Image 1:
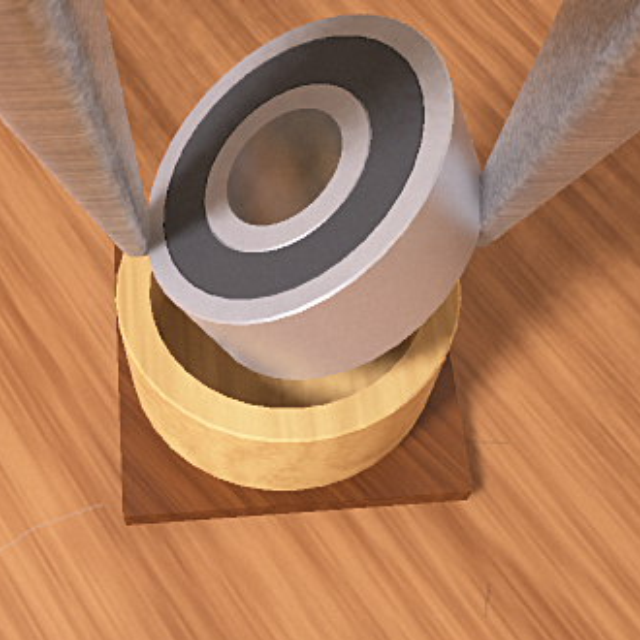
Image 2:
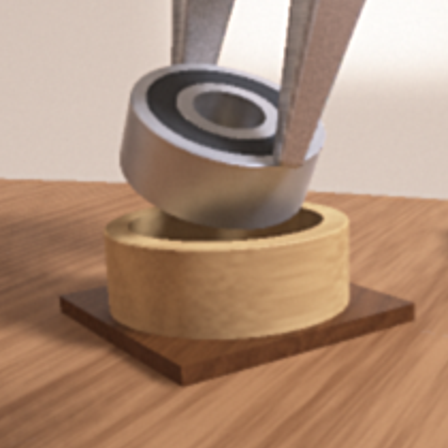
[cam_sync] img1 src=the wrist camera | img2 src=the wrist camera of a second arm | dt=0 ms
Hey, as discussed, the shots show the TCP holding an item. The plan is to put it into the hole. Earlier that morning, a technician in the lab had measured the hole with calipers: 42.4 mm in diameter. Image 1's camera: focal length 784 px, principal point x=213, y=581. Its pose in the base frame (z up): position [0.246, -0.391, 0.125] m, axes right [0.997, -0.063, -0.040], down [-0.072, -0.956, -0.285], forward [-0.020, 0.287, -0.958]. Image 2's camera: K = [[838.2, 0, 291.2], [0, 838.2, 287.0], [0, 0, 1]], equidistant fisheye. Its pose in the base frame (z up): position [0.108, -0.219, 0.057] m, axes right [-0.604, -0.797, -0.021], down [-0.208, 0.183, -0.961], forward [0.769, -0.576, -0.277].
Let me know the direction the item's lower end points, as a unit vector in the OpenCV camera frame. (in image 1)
[0.51, 0.22, 0.83]
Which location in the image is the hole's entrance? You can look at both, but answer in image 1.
x=286, y=285
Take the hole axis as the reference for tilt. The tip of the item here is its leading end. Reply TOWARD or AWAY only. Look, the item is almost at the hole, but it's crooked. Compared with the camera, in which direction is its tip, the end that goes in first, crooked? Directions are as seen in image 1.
AWAY
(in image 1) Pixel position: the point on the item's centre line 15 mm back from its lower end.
x=284, y=170
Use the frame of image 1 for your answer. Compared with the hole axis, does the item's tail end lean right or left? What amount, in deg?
left, 28°
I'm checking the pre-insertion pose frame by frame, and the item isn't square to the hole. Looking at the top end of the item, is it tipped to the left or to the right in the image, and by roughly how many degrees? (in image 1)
To the left, about 28°
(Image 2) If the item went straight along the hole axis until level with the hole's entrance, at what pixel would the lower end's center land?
x=215, y=215
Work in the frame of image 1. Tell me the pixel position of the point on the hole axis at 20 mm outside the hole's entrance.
x=294, y=185
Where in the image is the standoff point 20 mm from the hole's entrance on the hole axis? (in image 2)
x=222, y=127
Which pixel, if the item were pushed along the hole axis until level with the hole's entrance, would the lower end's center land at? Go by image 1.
x=323, y=287
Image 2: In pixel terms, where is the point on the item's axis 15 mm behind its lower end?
x=228, y=112
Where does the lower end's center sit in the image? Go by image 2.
x=213, y=170
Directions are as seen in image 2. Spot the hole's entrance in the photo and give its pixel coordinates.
x=225, y=220
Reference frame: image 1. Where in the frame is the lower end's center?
x=330, y=240
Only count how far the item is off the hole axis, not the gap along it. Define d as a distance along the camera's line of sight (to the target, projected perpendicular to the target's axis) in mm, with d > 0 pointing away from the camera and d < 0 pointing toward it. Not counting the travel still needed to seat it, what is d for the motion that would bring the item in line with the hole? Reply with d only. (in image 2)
-5
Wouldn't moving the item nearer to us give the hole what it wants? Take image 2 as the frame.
Yes
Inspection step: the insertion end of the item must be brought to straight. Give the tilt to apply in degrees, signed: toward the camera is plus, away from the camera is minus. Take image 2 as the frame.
25°
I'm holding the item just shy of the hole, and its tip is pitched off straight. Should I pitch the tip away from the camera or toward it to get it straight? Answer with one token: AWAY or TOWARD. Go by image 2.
TOWARD
